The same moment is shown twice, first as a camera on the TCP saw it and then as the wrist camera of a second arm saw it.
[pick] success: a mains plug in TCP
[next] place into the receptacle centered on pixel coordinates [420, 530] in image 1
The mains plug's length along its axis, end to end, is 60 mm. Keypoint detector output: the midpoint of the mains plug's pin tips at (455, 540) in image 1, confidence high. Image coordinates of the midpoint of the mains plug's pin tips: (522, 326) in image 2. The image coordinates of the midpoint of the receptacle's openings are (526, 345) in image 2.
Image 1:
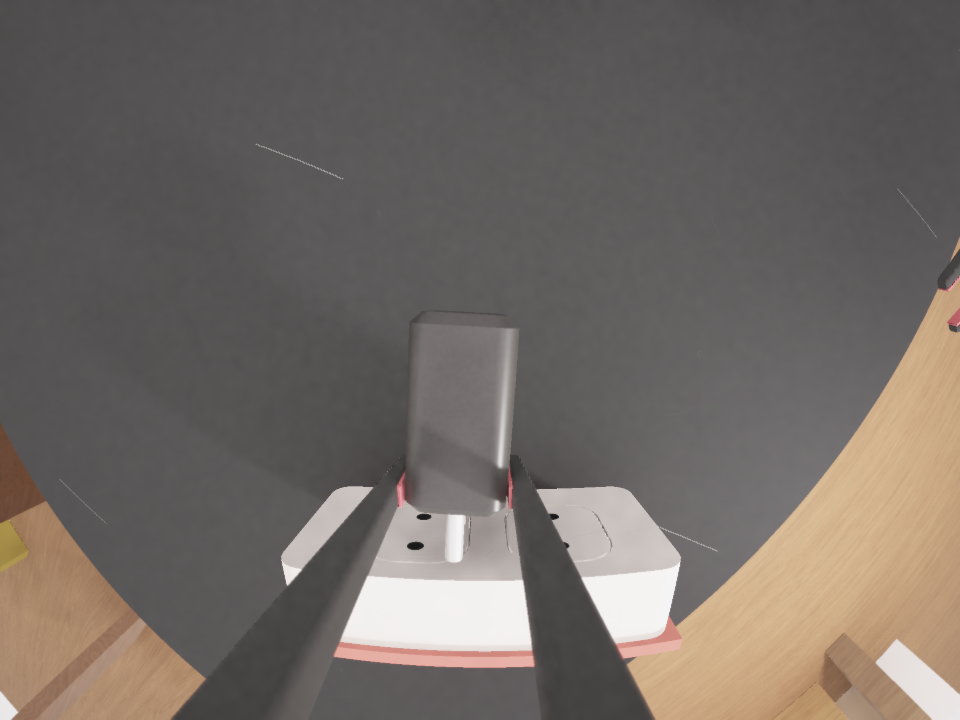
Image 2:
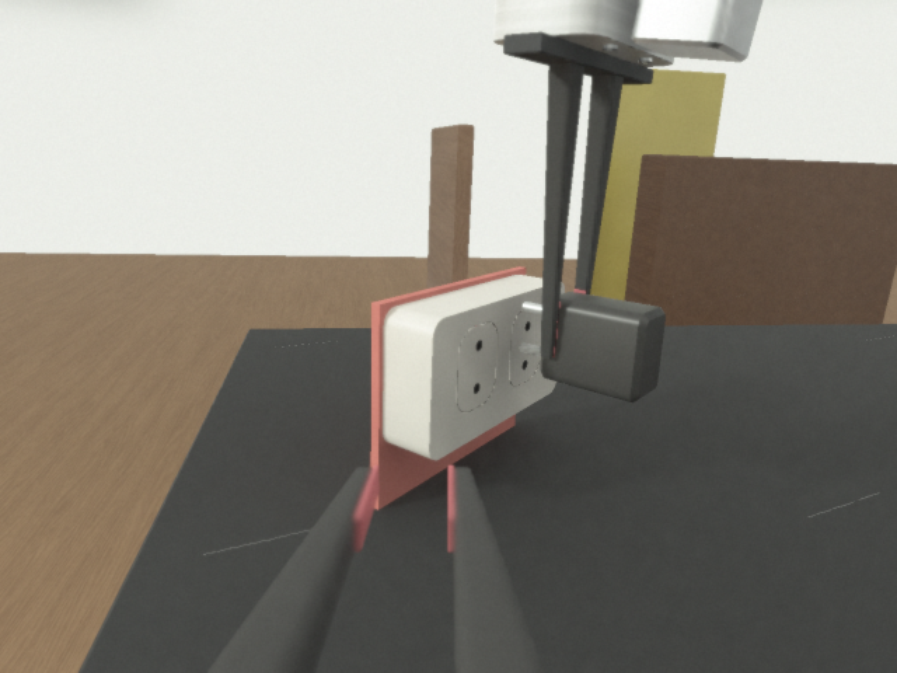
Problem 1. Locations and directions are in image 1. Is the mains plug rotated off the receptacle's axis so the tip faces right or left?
Left
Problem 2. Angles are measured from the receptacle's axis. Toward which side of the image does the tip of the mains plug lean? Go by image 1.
Left
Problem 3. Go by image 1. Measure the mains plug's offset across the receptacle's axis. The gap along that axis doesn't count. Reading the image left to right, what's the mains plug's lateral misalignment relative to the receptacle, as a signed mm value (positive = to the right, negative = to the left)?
+10.1 mm
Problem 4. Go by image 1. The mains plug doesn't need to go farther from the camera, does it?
Yes, it does.
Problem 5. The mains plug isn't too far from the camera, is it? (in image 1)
No, it isn't.
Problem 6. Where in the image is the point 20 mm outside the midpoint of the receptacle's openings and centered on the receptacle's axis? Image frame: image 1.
(416, 468)
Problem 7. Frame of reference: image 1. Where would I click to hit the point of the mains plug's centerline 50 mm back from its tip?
(465, 355)
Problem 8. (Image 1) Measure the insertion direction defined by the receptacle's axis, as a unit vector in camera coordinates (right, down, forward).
[0.00, 0.99, 0.11]
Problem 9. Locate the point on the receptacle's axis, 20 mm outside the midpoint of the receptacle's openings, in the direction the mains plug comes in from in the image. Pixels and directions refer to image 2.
(564, 355)
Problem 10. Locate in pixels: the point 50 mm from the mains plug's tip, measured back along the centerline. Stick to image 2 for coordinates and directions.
(628, 350)
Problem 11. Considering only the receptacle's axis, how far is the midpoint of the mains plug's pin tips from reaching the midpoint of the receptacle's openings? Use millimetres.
3.8 mm
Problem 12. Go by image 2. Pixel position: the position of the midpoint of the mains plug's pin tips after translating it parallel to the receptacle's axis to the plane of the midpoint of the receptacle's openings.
(515, 325)
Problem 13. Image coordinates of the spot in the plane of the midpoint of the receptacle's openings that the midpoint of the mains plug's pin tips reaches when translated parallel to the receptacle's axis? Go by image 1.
(456, 552)
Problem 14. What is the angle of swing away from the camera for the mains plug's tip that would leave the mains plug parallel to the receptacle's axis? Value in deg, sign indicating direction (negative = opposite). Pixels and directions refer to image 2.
-3.6
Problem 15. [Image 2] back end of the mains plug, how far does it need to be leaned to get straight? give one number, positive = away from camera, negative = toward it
+3.6°
